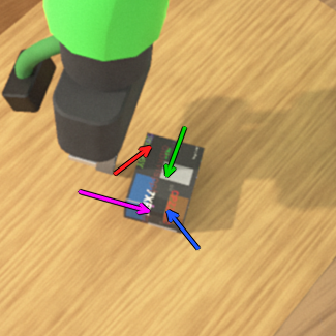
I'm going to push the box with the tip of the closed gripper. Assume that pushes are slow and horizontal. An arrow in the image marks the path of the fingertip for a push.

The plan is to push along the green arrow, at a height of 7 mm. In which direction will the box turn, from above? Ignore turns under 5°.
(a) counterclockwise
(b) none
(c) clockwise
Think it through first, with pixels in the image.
The push goes from [184, 128] to [167, 174].
In the image, it goes mostly down.
The center of mass is at [164, 182]. Projected to the push's height, it's at [163, 186].
The push's line passes through the center of mass.
Pushing down, through the center of mass, slides it with almost no turn.
Answer: b
